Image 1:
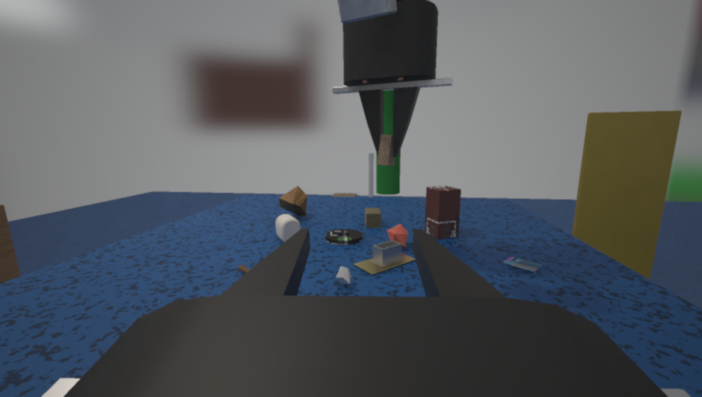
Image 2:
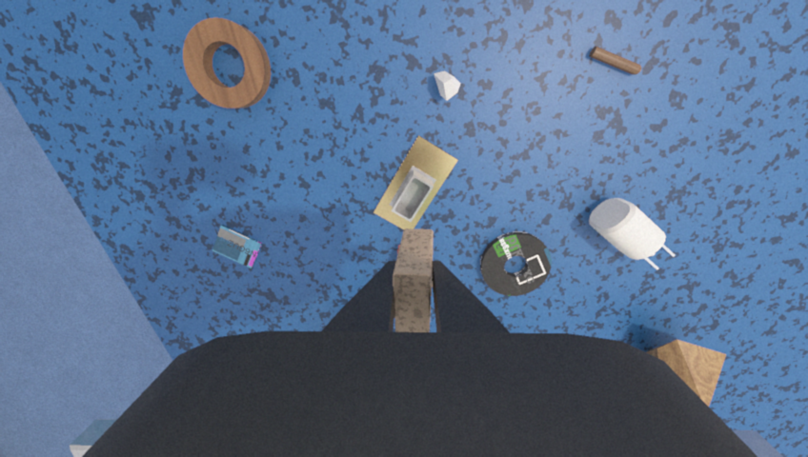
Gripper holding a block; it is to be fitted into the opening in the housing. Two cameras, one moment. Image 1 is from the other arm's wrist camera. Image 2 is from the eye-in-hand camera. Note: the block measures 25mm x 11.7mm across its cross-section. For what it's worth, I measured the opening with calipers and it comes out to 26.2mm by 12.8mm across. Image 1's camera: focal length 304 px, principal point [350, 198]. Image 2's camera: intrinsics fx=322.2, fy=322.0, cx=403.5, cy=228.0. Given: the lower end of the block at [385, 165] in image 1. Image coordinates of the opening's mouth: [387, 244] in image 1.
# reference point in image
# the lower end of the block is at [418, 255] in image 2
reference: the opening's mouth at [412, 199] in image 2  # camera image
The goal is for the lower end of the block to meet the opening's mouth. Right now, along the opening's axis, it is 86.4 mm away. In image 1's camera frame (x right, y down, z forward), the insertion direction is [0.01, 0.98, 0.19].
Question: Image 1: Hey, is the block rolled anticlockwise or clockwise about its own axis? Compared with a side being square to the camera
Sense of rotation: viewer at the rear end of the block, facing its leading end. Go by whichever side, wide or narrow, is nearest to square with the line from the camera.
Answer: clockwise
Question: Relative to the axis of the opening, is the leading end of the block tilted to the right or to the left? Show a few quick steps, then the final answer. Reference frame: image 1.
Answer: Leading end at [385, 165]
30 mm back along its center line: [389, 136]
If it were straight, that would be at [386, 136]
The difference has a component of 3.2 px to the right
At about 0.98 px/mm, that's 3.2 / 0.98 = 3.3 mm
Its rear end leans asin(3.3 / 30) = 6° that way, so its leading end points to the left
So: left
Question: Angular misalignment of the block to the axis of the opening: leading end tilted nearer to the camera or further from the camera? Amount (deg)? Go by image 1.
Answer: nearer, 5 deg
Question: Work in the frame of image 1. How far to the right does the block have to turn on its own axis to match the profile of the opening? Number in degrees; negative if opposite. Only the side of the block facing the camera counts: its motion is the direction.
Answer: -31
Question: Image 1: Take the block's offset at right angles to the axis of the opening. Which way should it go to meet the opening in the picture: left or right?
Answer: Right
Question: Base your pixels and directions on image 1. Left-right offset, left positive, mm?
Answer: 2.9 mm
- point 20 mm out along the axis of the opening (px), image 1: [387, 227]
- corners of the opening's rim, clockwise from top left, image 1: [374, 245], [392, 240], [400, 243], [382, 248]
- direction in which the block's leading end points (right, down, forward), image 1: [-0.11, 0.99, 0.12]
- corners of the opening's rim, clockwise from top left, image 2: [414, 177], [431, 187], [410, 219], [393, 210]
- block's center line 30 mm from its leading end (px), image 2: [411, 304]
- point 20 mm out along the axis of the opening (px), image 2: [411, 207]
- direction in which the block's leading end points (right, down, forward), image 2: [0.11, -0.45, 0.88]
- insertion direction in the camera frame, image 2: [0.03, -0.35, 0.94]
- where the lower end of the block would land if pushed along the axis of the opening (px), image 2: [416, 199]
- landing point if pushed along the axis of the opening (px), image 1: [385, 244]
